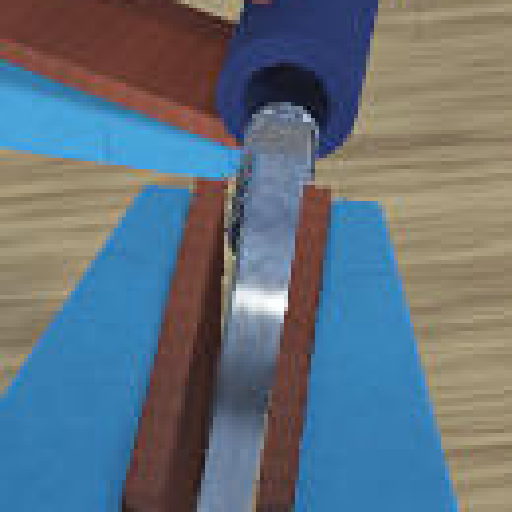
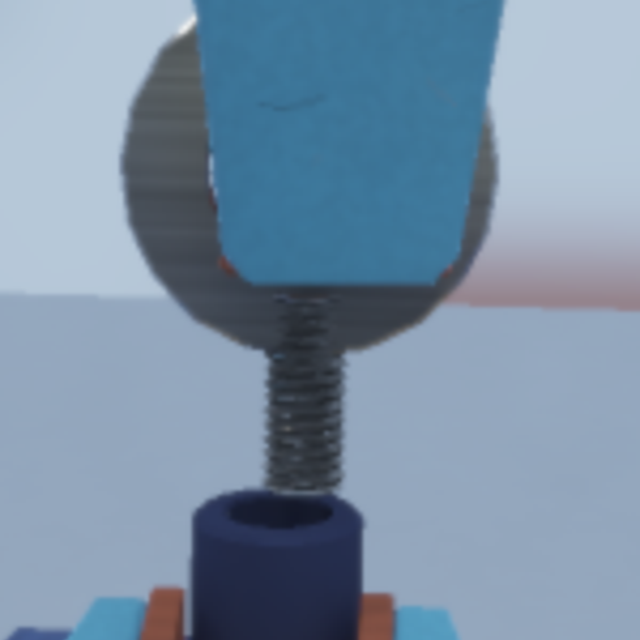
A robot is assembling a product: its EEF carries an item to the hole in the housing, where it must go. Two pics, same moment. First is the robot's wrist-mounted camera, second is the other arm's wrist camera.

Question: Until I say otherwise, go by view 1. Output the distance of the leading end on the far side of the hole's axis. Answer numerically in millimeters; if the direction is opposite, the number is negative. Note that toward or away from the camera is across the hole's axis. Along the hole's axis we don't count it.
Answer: 1.4

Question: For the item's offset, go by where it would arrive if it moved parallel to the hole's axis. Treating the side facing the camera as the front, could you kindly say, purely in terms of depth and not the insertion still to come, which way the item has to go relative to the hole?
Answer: Toward the front

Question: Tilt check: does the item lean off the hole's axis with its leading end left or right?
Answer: Left
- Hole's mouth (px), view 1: (286, 103)
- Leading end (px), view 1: (282, 132)
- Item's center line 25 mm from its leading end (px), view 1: (240, 393)
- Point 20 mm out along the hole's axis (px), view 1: (236, 293)
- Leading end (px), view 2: (302, 487)
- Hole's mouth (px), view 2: (278, 510)
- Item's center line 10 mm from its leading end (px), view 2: (307, 313)
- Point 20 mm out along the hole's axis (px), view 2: (287, 165)
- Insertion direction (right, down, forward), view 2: [-0.03, 1.00, 0.04]
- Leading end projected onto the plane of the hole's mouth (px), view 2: (302, 510)
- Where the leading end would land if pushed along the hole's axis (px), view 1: (285, 121)
